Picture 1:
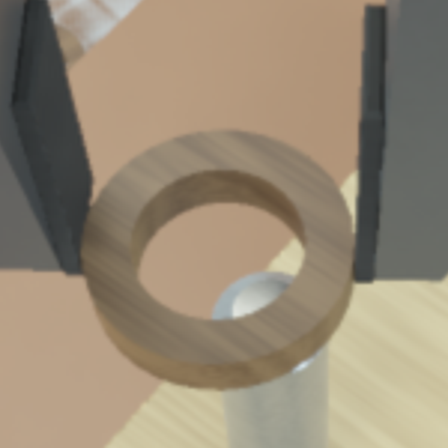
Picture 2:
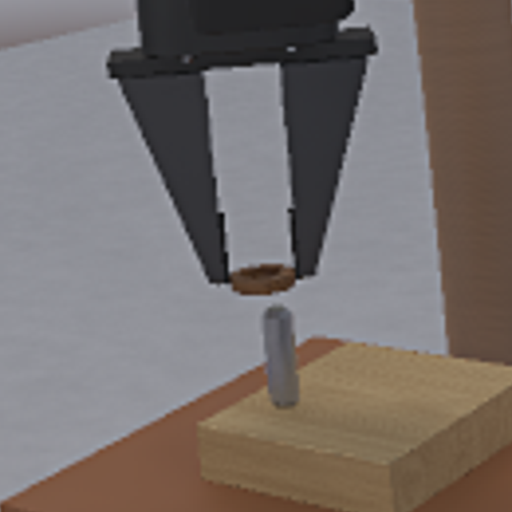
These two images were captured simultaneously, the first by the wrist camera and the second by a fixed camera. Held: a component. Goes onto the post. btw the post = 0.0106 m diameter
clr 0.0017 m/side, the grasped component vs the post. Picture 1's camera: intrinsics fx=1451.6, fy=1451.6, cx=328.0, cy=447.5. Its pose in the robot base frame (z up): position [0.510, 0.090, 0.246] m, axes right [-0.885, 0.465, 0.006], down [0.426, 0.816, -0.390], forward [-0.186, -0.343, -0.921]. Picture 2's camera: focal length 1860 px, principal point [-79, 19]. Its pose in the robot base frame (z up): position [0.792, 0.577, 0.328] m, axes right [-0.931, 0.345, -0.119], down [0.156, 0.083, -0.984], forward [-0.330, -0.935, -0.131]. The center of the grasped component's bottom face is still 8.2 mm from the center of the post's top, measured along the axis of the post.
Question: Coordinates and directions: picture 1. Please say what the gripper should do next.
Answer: Shift the component 4 mm right. Then slide it straight on.
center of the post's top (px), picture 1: [269, 312]
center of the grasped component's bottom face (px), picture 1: [223, 274]
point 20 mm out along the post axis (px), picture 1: [261, 186]
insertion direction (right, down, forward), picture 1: [-0.01, 0.39, 0.92]
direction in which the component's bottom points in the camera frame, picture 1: [0.02, 0.41, 0.91]
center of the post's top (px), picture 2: [276, 308]
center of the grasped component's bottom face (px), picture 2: [263, 286]
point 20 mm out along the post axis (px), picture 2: [270, 251]
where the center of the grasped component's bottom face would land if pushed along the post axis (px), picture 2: [265, 309]
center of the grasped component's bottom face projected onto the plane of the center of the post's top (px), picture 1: [228, 320]
